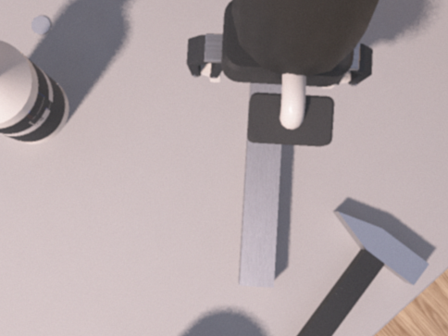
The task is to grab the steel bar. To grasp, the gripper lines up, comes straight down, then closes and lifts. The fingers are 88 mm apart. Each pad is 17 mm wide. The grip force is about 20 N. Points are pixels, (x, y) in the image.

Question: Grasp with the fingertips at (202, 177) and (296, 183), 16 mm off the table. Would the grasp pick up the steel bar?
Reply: Yes
